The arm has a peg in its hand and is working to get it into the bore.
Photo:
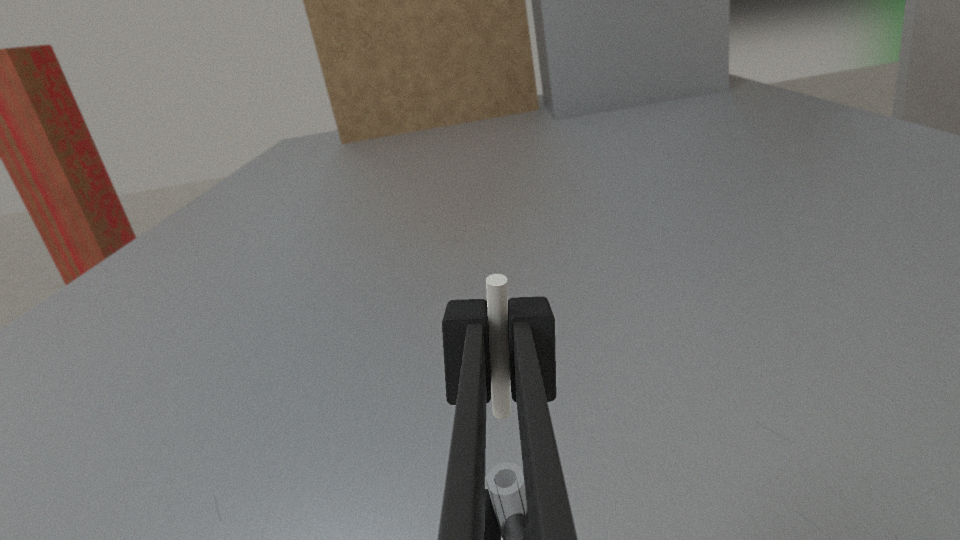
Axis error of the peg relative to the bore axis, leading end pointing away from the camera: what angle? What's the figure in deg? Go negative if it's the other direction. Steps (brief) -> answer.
Leading end at (501, 412)
30 mm back along its center line: (497, 315)
If it were straight, that would be at (478, 315)
The difference has a component of 3.4 px toward the camera
At about 2.77 px/mm, that's 3.4 / 2.77 = 1.2 mm
Its back end leans asin(1.2 / 30) = 2° that way, so its leading end points away from the camera
Answer: 2
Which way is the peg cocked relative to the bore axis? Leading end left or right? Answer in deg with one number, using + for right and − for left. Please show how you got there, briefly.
Leading end at (501, 412)
30 mm back along its center line: (497, 315)
If it were straight, that would be at (478, 315)
The difference has a component of 18.8 px right
At about 4.62 px/mm, that's 18.8 / 4.62 = 4.1 mm
Its back end leans asin(4.1 / 30) = 8° that way, so its leading end points left
Answer: -8
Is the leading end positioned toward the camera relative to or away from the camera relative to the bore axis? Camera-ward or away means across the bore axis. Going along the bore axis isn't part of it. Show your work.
Leading end at (501, 412), bore at (505, 478)
Gap along the axis ≈ 18.7 mm
Pushed straight in, it lands at (513, 461)
Its miss has a component of 13.5 px away from the camera
Scale that way ≈ 3.18 px/mm
Offset = 13.5 / 3.18 = 4.2 mm
Answer: away
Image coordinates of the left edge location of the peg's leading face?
(492, 413)
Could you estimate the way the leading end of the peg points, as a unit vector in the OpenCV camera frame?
[0.04, 0.83, 0.56]
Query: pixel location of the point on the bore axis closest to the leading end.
(492, 428)
